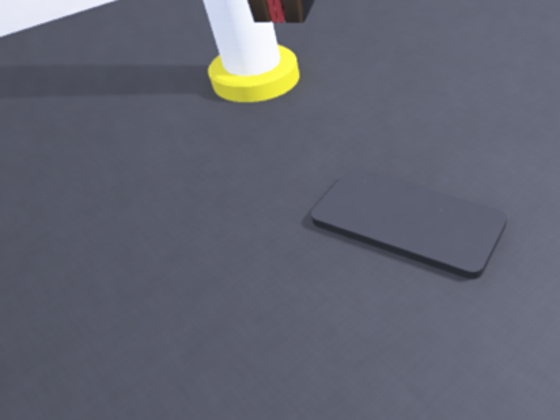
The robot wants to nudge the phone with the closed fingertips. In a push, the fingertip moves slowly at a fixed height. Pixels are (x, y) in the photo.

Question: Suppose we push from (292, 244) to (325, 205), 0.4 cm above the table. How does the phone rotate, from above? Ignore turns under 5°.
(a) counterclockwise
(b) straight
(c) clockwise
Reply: c
